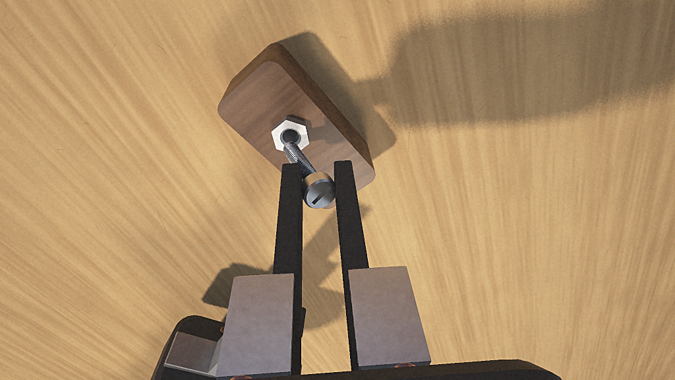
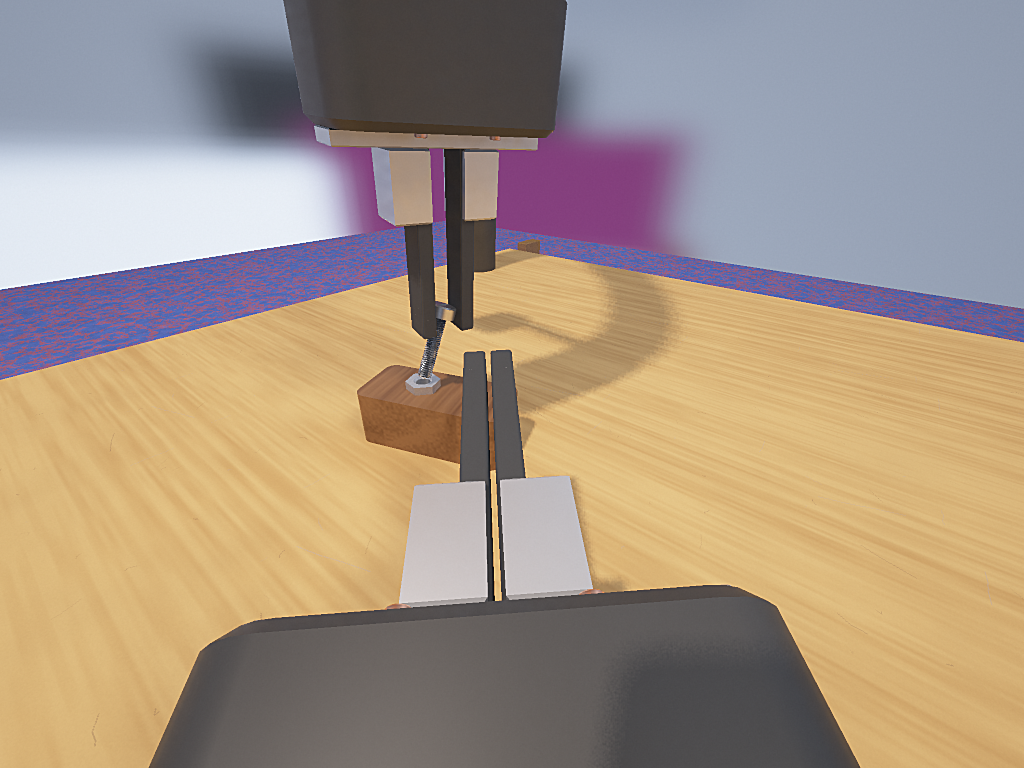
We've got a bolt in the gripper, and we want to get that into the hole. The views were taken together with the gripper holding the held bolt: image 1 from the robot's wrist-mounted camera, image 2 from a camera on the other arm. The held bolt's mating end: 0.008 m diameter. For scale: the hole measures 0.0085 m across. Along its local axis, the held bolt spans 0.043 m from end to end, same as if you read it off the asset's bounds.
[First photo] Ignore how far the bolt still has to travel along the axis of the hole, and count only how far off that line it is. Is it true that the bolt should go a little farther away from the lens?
No
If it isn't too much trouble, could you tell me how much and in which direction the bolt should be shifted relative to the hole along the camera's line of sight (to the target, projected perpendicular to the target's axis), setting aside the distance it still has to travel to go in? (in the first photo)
4 mm toward the camera
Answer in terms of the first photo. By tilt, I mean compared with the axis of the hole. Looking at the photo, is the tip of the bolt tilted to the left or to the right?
To the left.
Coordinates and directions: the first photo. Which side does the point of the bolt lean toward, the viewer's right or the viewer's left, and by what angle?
The viewer's left, 20°
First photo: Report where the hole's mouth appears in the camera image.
x=290, y=137
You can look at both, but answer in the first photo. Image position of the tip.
x=290, y=148
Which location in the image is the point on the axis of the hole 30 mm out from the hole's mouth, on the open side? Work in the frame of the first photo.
x=287, y=169
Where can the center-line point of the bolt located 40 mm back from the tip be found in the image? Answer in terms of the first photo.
x=318, y=190
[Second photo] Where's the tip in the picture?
x=424, y=376
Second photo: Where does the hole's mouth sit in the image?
x=422, y=380
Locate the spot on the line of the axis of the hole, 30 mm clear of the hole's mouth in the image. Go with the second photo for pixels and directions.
x=418, y=333
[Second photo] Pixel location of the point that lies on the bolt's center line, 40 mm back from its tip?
x=442, y=310
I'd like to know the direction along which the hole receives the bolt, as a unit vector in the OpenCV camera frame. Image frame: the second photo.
[-0.02, 0.87, 0.49]
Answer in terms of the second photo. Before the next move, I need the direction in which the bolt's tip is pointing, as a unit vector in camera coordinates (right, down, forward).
[-0.31, 0.90, 0.30]
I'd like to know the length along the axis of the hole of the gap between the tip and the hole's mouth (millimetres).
4 mm
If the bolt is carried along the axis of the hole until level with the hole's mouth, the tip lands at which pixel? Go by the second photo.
x=424, y=382
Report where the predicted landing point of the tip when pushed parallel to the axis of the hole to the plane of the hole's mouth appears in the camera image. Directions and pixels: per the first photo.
x=290, y=144
